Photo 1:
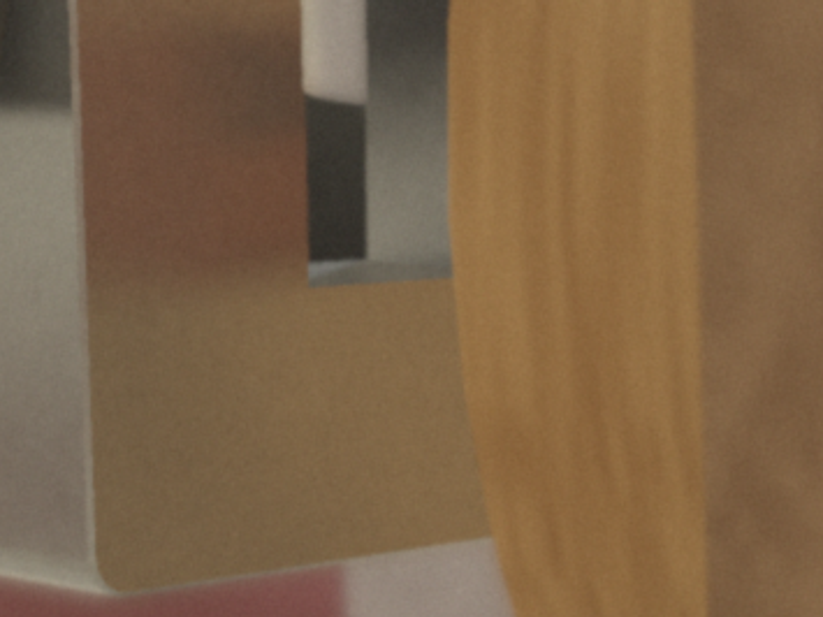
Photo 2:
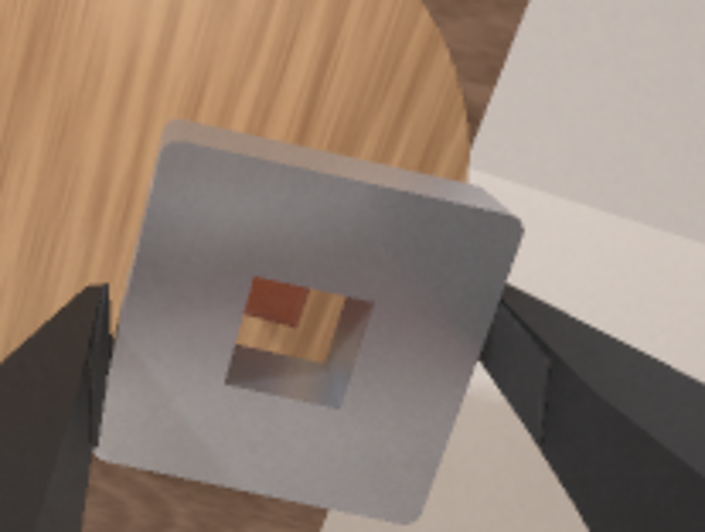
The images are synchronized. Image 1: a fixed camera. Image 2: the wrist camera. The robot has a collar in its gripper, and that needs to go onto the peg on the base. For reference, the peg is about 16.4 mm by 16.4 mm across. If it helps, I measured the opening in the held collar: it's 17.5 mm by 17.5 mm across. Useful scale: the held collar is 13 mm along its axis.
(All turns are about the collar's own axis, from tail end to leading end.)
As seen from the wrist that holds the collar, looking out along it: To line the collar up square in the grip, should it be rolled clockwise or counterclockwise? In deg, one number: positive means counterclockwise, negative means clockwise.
+15

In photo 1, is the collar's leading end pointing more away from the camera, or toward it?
Toward

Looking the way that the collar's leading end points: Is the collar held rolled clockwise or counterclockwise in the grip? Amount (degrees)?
15° clockwise

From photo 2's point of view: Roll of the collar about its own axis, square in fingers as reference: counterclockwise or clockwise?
Clockwise

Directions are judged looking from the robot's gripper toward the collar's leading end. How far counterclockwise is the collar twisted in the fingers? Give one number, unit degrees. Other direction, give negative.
-15
